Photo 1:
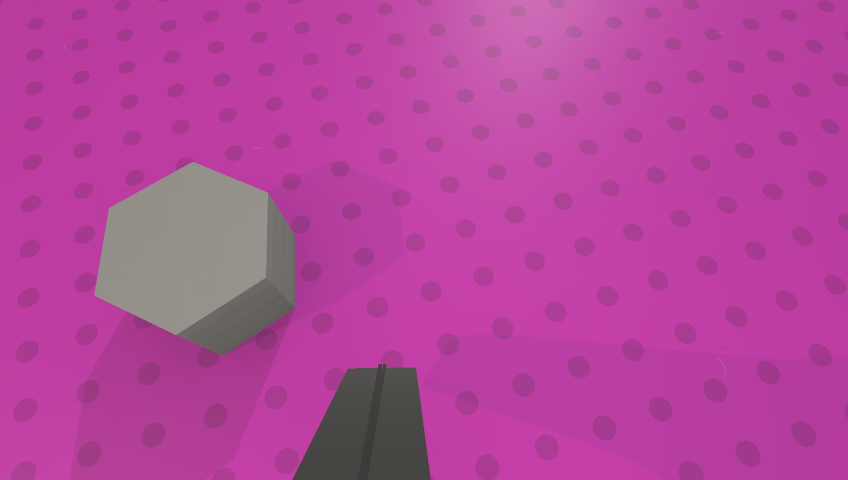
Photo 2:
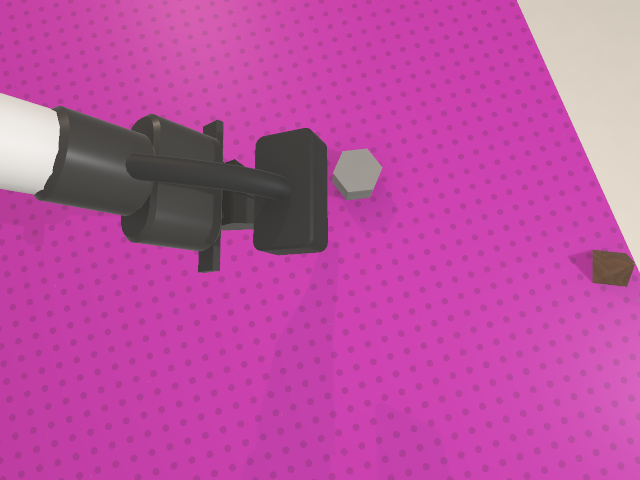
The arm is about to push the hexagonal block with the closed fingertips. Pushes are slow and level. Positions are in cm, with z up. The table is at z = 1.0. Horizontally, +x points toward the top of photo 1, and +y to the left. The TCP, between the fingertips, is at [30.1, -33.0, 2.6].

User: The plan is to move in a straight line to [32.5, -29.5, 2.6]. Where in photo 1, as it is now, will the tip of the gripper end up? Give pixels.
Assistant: [244, 285]

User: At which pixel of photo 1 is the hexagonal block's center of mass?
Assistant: [208, 261]

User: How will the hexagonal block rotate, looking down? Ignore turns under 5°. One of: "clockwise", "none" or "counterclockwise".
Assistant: none
